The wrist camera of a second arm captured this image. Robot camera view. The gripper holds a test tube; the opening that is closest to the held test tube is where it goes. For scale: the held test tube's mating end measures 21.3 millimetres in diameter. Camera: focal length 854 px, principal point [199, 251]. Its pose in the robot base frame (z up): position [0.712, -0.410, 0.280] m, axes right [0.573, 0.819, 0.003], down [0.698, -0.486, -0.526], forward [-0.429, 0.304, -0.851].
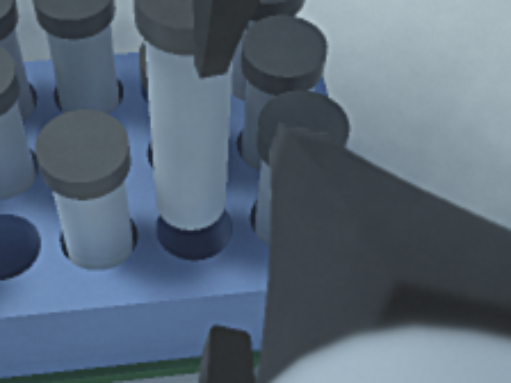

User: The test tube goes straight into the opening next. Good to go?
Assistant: Yes. It's lined up and straight, so slide it straight in.
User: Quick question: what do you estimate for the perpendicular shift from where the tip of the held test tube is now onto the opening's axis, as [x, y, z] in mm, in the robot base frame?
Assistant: [0.7, 0.8, 0.0]
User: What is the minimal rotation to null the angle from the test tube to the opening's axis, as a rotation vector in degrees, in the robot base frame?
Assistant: [0, 0, 0]
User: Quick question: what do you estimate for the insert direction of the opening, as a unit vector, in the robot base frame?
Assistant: [0.00, 0.00, -1.00]
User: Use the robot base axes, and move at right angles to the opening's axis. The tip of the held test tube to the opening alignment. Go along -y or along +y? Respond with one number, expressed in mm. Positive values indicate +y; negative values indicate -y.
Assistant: 0.8
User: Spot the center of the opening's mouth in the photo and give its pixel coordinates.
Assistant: [194, 227]
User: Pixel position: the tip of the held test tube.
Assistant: [190, 202]
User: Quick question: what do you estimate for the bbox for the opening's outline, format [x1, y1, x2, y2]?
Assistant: [155, 196, 232, 260]
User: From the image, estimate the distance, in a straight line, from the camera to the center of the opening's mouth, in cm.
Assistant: 27.5 cm
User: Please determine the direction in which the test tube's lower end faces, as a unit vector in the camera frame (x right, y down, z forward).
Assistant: [0.00, 0.53, 0.85]
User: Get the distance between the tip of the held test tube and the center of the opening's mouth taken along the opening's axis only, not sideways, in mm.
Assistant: 13.8 mm
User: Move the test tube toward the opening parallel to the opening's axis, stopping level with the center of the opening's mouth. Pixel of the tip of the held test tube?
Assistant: [191, 227]
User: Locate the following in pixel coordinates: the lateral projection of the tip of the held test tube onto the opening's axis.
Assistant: [194, 202]
